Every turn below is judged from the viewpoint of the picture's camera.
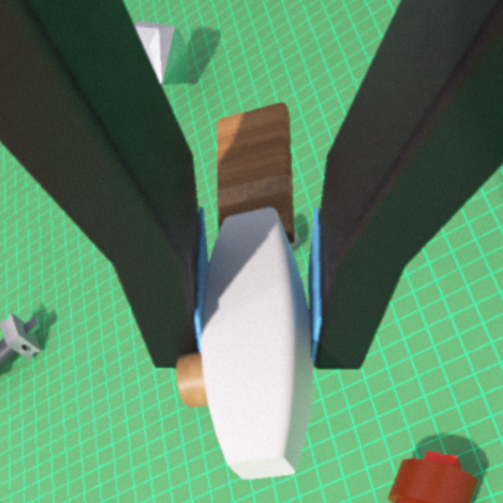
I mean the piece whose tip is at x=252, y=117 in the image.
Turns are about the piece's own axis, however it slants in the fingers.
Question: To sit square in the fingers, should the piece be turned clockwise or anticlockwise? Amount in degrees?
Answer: clockwise, 17°
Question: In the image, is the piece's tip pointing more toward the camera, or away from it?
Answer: away
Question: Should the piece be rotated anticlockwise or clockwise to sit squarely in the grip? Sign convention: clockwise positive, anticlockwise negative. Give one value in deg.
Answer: 17
